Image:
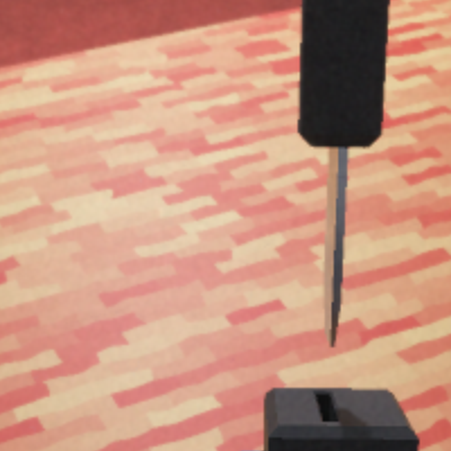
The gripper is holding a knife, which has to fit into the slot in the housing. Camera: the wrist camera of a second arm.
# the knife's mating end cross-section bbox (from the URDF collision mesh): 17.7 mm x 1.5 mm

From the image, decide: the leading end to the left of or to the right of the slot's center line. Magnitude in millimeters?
0.0 mm
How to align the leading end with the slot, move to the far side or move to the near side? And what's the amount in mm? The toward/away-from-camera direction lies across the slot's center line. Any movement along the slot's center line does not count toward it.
0.0 mm
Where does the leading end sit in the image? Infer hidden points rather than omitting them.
(329, 340)
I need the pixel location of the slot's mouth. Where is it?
(326, 405)
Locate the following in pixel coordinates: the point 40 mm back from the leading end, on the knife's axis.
(340, 91)
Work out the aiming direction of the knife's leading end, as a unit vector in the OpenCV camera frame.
[-0.02, 0.94, 0.34]
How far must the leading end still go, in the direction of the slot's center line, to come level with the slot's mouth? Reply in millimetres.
11.7 mm
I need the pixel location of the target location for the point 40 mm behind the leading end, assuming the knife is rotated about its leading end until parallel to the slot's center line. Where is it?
(340, 91)
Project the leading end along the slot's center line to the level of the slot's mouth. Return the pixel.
(326, 405)
